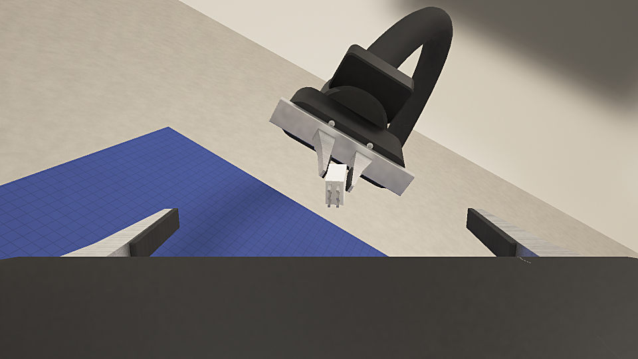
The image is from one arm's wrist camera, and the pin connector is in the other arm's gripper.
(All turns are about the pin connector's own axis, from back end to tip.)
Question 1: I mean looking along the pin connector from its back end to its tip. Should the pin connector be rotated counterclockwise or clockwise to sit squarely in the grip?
counterclockwise
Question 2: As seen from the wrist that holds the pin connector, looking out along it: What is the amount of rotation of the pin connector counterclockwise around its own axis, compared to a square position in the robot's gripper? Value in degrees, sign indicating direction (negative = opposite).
-30
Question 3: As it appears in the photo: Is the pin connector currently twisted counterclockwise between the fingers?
yes
